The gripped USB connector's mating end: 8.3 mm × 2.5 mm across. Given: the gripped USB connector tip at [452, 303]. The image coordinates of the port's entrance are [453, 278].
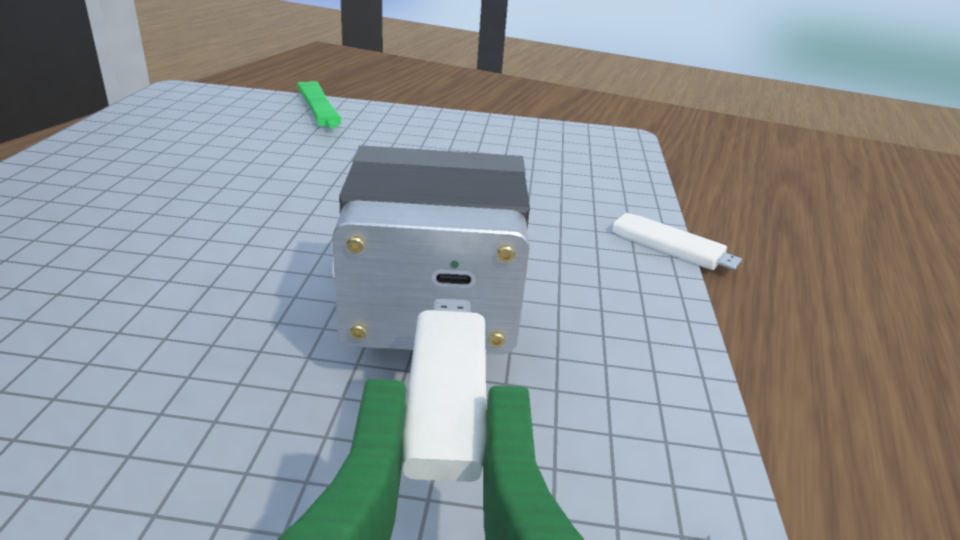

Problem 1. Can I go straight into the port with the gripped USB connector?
Yes. It's lined up and straight, so guide it straight in.

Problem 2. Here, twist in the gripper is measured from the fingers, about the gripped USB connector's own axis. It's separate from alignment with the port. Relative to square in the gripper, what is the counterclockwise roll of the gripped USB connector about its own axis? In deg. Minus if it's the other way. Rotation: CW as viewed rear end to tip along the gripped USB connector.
0
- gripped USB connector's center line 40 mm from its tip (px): [444, 431]
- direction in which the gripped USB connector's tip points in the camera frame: [0.00, -0.52, 0.85]
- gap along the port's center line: 10.5 mm
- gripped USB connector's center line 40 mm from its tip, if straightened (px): [444, 431]
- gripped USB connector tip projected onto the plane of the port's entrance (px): [453, 278]
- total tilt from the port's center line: 0°
